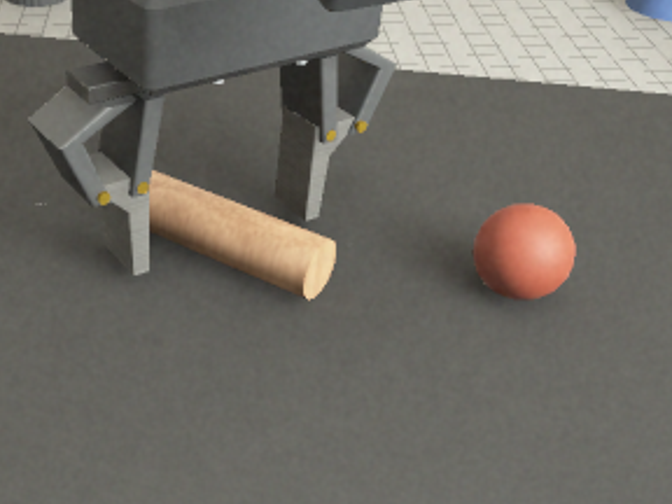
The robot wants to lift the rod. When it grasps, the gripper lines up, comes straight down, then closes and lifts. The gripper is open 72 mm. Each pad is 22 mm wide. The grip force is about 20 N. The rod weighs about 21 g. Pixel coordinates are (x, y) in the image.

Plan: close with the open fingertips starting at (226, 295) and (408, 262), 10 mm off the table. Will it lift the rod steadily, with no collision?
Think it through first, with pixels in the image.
Way in: clear.
The fingers overlap it by 13 mm from their tips.
They meet a corner or a slope.
That's too steep for friction to hold.
Answer: No
